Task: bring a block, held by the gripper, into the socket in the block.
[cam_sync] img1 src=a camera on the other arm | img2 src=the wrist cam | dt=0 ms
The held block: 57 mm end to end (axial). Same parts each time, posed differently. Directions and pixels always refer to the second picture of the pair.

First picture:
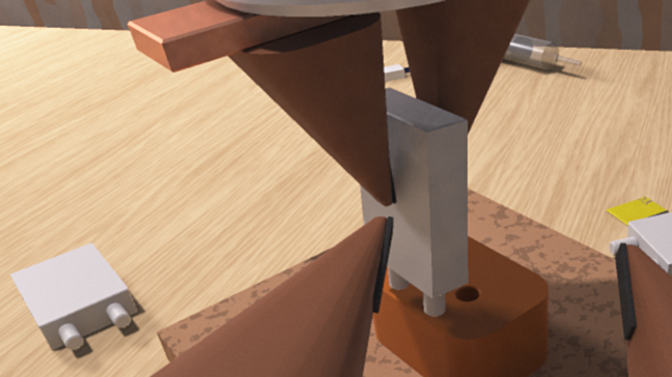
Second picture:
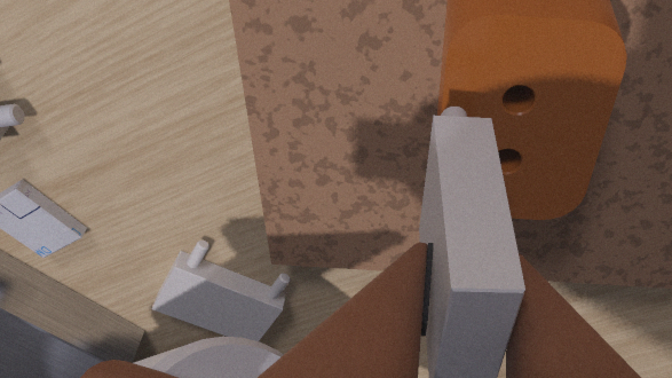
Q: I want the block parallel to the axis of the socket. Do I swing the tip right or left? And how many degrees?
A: Right, 5°
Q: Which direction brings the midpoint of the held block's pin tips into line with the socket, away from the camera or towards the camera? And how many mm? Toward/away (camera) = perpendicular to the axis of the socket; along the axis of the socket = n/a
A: Towards, 1 mm
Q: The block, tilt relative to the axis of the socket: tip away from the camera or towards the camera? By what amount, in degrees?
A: Towards, 1°
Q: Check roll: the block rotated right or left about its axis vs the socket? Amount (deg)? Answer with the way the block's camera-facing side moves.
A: Right, 2°
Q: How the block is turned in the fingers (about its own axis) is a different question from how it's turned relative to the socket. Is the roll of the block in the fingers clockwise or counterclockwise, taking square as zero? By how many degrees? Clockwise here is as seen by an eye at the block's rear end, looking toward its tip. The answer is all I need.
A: 0°
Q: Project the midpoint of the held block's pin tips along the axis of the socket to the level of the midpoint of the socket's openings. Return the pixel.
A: (448, 138)
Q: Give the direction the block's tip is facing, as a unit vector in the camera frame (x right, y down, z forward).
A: [-0.05, -0.75, 0.66]

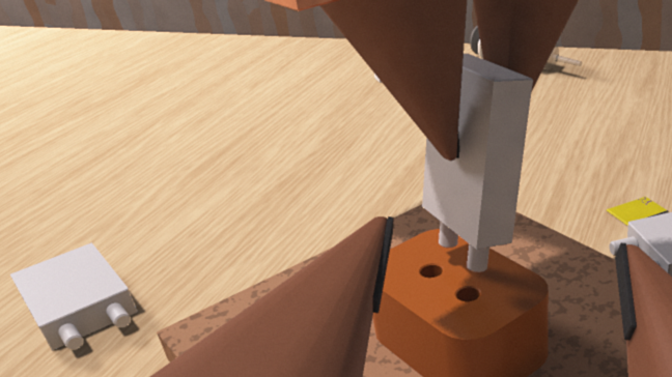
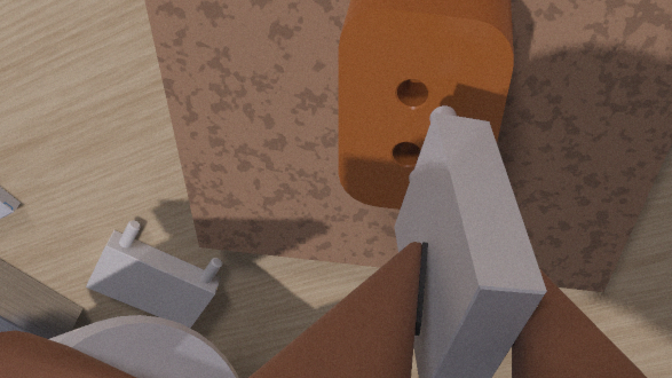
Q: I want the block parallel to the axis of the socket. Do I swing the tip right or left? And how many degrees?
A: Right, 12°
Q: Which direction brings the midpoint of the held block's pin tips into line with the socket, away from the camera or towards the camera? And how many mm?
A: 0 mm
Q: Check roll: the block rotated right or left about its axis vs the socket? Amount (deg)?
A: Right, 11°
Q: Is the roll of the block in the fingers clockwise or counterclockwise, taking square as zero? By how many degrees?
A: Clockwise, 11°
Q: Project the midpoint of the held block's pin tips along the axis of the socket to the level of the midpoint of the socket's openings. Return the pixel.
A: (432, 129)
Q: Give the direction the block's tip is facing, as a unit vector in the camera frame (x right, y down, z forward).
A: [-0.14, -0.75, 0.65]
